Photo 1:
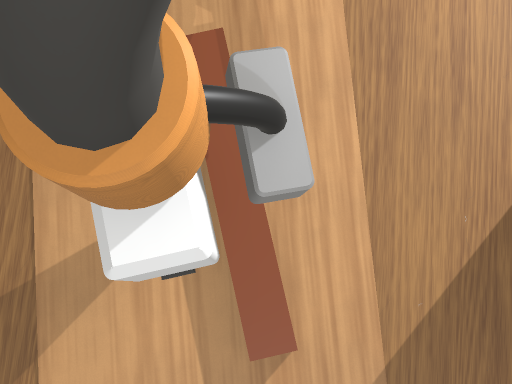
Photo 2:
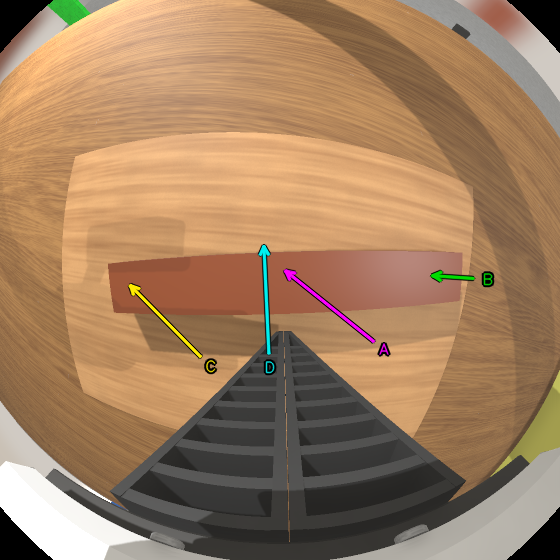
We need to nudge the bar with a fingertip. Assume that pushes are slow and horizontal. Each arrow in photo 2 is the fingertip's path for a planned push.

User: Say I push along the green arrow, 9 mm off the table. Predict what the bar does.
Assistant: It slides along with almost no turn.
